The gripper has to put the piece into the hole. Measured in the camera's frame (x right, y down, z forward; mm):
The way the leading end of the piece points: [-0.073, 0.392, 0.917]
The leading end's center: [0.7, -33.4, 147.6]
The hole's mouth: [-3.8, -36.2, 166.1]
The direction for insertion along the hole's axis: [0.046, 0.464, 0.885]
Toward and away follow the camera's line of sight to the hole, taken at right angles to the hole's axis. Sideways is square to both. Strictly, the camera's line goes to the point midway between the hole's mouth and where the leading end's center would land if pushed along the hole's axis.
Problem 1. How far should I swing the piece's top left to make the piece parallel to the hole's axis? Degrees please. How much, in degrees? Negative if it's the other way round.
7
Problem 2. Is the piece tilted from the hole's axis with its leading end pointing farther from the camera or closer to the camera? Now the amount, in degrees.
5° farther
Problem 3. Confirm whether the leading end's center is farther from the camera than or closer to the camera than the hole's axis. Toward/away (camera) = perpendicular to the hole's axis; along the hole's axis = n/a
Closer
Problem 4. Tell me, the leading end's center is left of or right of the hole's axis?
Right
